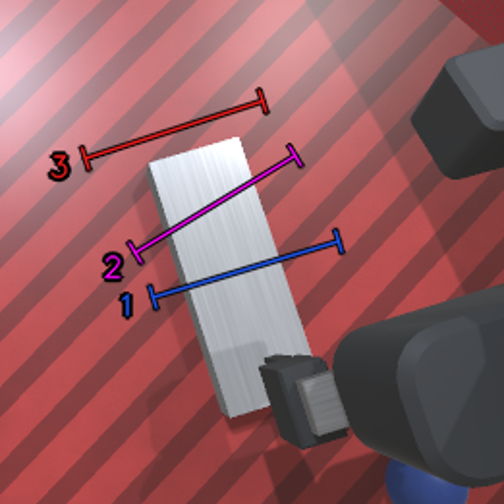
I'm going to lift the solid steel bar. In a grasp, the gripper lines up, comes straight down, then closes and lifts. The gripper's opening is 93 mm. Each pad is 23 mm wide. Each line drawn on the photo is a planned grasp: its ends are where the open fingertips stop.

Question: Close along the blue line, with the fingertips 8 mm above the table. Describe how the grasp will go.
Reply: It's held firmly, and lifts cleanly.
